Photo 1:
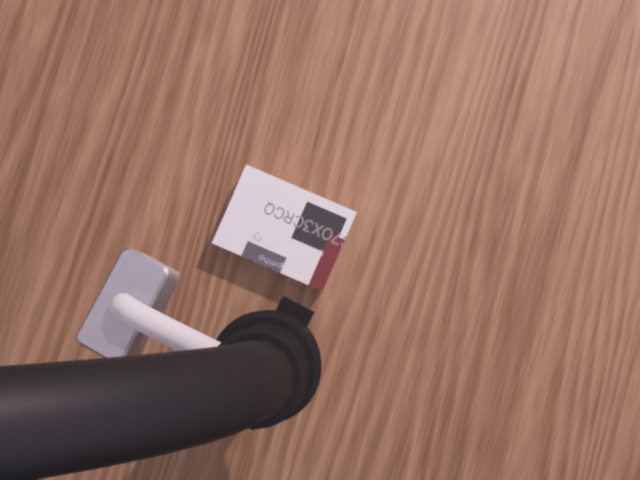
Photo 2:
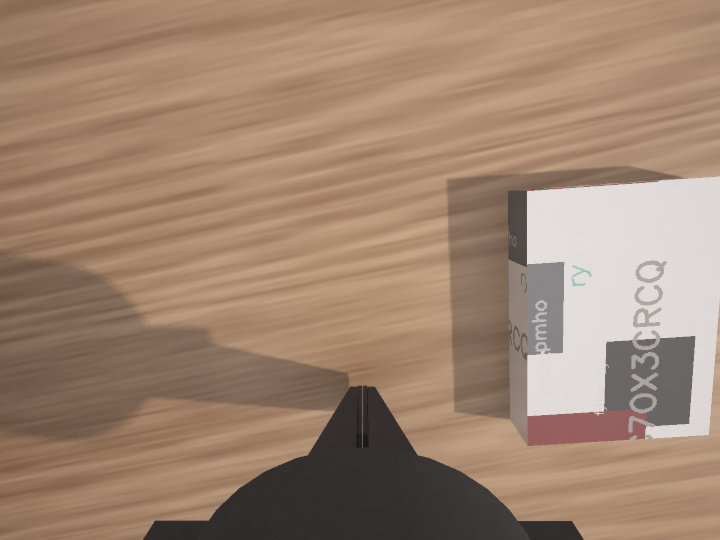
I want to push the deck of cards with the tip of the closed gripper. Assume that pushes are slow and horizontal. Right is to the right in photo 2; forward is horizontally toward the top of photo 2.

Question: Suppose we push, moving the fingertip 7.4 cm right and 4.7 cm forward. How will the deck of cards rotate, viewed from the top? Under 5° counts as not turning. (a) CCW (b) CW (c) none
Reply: b

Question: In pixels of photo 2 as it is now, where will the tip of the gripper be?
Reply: [568, 283]

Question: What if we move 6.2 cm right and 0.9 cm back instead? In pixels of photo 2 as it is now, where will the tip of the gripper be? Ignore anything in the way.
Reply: [524, 426]

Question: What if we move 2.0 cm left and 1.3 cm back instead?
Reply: [309, 436]
